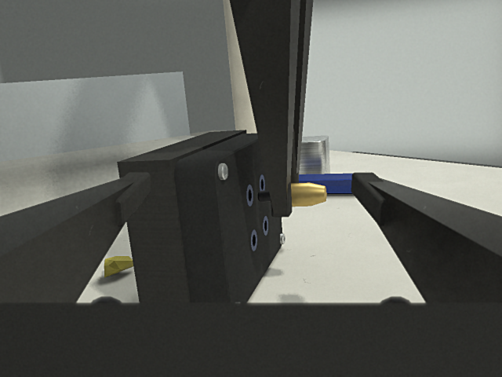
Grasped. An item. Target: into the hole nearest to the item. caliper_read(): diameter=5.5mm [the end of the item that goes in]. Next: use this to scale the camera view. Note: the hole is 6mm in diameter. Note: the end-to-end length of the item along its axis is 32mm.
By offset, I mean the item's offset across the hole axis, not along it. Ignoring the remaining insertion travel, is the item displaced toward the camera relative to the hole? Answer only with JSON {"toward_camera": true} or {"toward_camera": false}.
{"toward_camera": true}
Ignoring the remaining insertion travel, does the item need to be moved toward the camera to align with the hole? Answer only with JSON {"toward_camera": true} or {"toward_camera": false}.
{"toward_camera": false}
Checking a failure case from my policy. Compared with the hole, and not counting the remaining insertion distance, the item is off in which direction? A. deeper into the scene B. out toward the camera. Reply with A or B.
B
